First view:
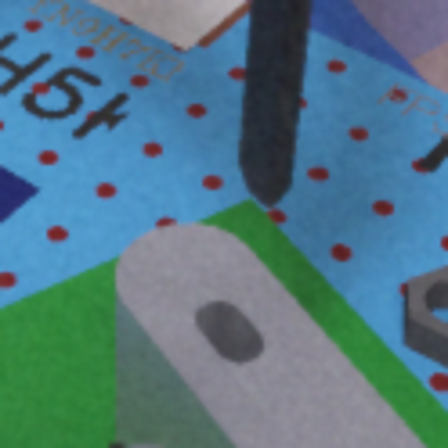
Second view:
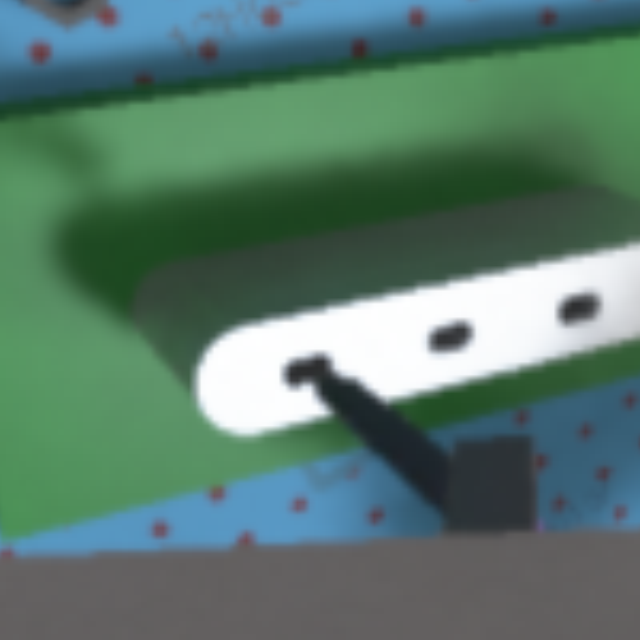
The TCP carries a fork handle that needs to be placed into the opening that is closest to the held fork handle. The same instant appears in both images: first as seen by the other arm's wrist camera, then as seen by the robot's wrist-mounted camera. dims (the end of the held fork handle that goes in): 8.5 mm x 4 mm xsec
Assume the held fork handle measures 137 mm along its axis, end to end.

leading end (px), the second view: (328, 380)
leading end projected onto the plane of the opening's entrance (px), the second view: (287, 344)

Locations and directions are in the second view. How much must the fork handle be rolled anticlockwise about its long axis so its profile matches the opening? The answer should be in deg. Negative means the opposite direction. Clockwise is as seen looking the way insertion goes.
-1
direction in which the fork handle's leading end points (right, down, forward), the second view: [-0.49, -0.33, 0.81]
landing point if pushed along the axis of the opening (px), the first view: (252, 296)
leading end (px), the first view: (262, 194)

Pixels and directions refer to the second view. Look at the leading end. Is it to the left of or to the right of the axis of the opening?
left

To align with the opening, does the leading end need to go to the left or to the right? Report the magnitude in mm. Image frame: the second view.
right, 3.7 mm
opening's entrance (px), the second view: (308, 370)
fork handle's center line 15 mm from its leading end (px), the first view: (270, 107)
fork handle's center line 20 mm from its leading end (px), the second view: (376, 422)

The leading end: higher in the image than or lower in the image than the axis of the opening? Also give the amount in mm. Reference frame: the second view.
higher, 5.9 mm

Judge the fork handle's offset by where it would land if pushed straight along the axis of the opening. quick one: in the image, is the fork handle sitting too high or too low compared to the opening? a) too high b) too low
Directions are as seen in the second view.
a
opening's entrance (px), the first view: (229, 331)

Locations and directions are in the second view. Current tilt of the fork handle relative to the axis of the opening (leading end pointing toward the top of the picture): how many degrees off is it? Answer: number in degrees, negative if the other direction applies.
0

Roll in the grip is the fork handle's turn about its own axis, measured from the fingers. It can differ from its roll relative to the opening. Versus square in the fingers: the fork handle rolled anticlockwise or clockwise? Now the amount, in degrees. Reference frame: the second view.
0 deg
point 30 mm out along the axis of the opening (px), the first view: (242, 173)

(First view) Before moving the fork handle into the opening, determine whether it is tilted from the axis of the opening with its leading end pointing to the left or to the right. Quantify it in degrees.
0 deg
